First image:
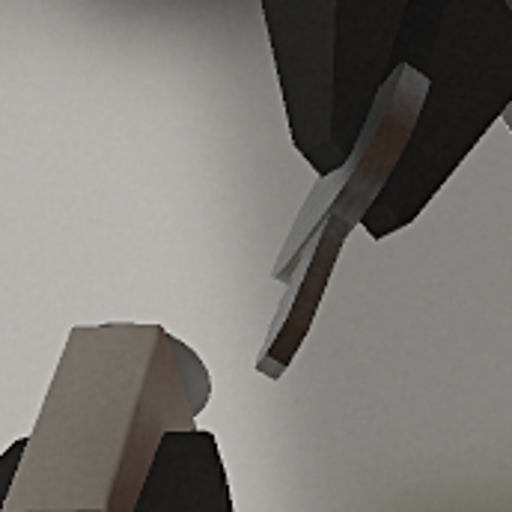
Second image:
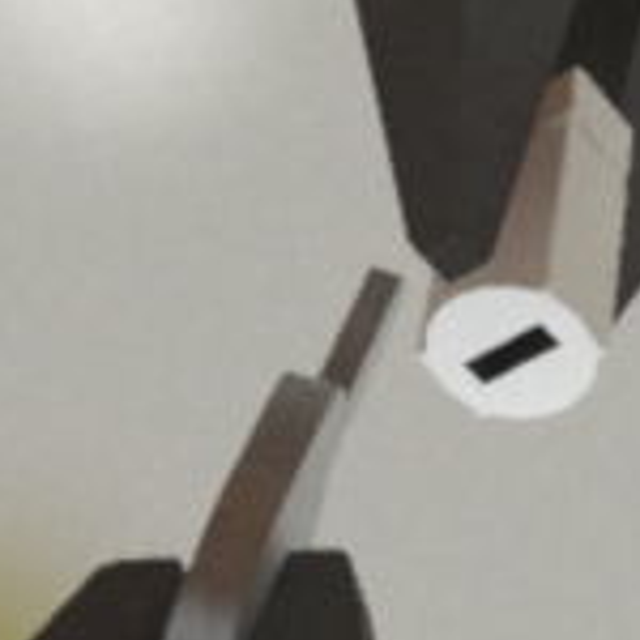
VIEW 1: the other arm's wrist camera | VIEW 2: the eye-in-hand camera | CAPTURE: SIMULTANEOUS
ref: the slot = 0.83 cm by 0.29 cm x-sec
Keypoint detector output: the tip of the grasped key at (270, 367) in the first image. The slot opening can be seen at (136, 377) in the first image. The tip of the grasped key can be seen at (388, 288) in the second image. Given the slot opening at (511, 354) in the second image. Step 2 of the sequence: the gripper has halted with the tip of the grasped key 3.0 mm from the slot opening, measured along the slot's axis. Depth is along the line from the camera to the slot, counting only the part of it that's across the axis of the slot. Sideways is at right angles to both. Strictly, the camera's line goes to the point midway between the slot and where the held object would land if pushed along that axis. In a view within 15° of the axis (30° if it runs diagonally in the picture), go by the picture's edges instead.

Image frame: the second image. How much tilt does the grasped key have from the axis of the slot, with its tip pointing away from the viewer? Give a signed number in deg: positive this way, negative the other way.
2
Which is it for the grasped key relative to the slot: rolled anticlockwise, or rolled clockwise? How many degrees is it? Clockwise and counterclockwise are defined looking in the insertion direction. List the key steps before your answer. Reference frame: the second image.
Across its tip, its midline runs from (372, 282) to (403, 293)
Matched to the slot, that would run from (377, 276) to (398, 300)
So it's rolled about 38° anticlockwise
Final answer: anticlockwise, 38 deg
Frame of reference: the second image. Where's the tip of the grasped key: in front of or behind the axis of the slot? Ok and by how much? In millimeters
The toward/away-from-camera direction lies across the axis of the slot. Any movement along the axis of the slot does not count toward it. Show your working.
The second image: tip at (388, 288), slot at (511, 354)
The first image: tip at (270, 367), slot at (136, 377)
Let g be the gap along the axis, d the offset away from the second image's camera, and s the offset to the right in the second image
s ≈ -10.3 mm
In the second image it looks -3.3 mm out along the axis: 0.65 g + 0.76 d + 0.04 s = -3.3
In the first image it looks 4.7 mm out along the axis: 0.71 g - 0.68 d + 0.17 s = 4.7
Solving: g = 3.0 mm, d = -6.4 mm
Final answer: in front, 6.4 mm
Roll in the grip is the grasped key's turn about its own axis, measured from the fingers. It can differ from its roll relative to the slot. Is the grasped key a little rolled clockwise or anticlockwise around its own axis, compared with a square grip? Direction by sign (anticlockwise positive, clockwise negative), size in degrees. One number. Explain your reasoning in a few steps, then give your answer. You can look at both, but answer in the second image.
Across its tip, its midline runs from (372, 282) to (403, 293)
Square in the fingers, that would run from (372, 288) to (403, 288)
So it's rolled about 24° clockwise
Final answer: -24
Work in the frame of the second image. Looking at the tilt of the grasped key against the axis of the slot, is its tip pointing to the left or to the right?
right
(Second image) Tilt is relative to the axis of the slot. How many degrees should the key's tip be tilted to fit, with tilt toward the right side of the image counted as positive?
-7°
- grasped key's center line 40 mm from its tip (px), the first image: (358, 157)
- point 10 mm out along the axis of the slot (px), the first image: (158, 310)
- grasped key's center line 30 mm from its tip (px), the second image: (269, 545)
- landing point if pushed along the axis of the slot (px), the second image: (393, 264)
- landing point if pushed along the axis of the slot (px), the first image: (266, 389)
